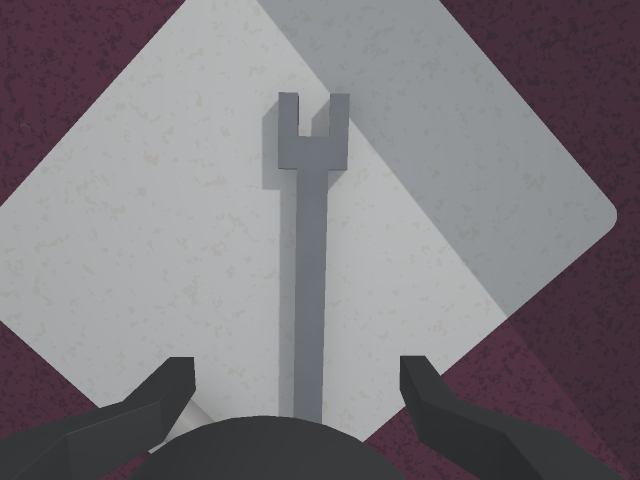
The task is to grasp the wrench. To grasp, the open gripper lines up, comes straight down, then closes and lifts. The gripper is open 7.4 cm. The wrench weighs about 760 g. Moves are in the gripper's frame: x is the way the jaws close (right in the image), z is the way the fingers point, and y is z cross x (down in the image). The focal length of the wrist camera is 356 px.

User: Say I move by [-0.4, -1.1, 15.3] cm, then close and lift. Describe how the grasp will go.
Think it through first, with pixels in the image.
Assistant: Open fingertips: [259, 260] and [353, 259]
Their height above the table: 0.4 cm
Way in: clear.
The fingers overlap it by 1.0 cm from their tips.
Width at the pads: 2.2 cm
Once gripped, the pads press on it head-on.
Weight: about 760 g
Center of mass: [310, 264], 0.3 cm horizontally from the middle of where it's gripped
The pads can hold that.
Answer: It's held firmly, and lifts cleanly.
